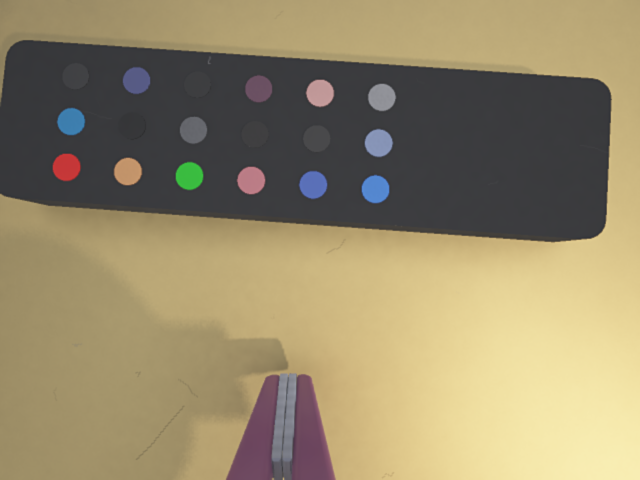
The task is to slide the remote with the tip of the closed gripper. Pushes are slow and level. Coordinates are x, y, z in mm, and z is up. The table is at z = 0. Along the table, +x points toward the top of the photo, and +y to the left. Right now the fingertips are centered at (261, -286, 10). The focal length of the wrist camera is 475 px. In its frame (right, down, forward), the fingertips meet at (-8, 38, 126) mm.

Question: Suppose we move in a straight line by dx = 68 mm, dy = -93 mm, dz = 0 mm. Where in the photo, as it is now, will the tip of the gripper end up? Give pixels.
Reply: (635, 128)

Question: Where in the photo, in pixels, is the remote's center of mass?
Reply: (302, 145)

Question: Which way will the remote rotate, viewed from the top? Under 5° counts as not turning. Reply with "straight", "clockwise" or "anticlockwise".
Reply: anticlockwise

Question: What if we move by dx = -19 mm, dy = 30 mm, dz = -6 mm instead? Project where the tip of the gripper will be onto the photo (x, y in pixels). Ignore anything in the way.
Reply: (181, 447)
